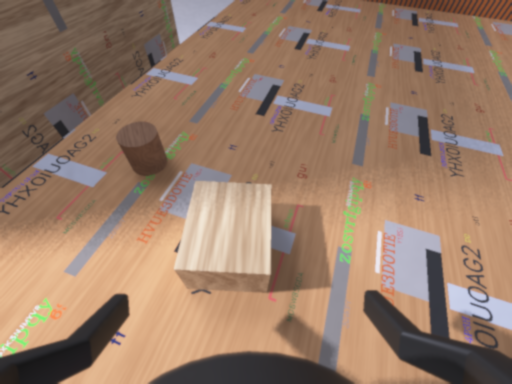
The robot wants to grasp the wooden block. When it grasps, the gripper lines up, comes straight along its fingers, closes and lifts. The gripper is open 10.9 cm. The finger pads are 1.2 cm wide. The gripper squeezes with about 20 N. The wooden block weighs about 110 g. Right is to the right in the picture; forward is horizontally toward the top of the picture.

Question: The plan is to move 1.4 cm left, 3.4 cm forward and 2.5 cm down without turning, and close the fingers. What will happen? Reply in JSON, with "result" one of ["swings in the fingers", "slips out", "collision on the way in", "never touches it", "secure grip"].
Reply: {"result": "never touches it"}

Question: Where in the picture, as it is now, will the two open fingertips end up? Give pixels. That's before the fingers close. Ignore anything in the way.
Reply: [138, 256] and [313, 254]

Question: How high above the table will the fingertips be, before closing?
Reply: 4.8 cm

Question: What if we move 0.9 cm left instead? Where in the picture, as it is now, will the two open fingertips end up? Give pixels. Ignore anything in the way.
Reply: [109, 305] and [345, 301]
